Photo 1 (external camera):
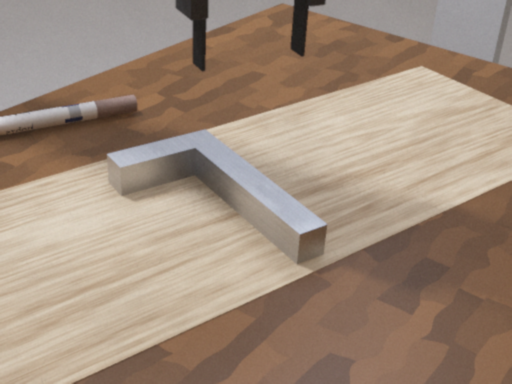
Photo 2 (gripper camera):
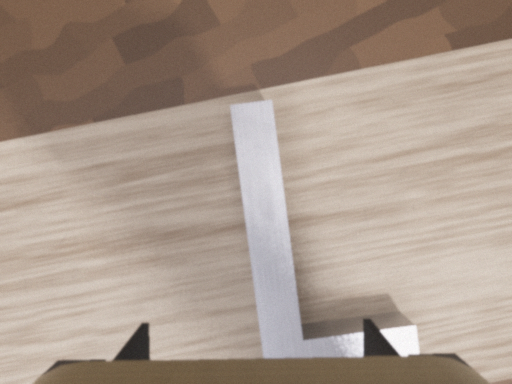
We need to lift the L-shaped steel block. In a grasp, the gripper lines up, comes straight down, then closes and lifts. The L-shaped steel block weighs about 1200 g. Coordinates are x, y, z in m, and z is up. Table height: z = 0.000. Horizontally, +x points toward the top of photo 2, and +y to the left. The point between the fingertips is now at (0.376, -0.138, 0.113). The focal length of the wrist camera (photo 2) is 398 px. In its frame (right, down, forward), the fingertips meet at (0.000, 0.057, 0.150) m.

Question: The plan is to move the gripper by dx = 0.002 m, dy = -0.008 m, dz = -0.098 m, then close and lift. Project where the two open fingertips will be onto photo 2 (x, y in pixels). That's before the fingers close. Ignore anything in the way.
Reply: (203, 277) and (331, 275)

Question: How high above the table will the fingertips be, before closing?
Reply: 0.015 m

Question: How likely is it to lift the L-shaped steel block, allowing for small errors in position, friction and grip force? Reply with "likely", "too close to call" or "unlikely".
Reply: too close to call

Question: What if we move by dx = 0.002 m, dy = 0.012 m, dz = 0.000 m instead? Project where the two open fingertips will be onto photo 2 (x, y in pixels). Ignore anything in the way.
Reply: (118, 339) and (330, 336)

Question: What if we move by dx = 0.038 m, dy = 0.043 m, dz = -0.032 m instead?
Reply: (73, 232) and (249, 229)

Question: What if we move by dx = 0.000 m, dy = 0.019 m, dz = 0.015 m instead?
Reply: (81, 362) and (317, 358)

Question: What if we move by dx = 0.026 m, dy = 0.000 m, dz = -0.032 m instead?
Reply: (168, 259) and (343, 256)
